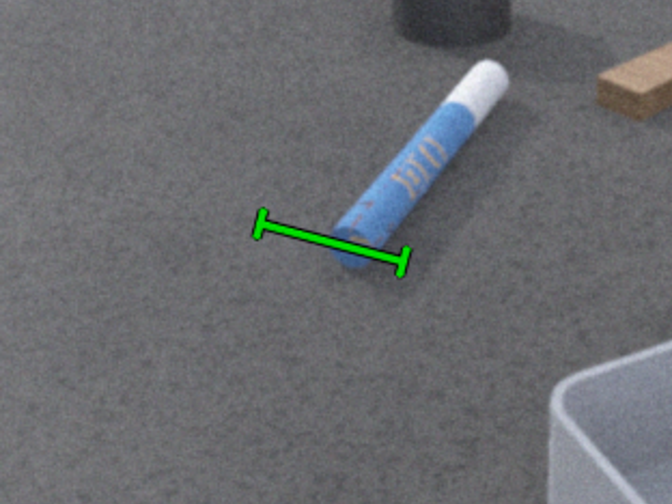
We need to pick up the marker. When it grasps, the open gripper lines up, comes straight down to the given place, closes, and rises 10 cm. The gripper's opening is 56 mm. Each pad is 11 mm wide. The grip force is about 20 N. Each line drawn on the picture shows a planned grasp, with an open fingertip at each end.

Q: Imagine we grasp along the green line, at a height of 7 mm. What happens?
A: It's held firmly, and lifts cleanly.
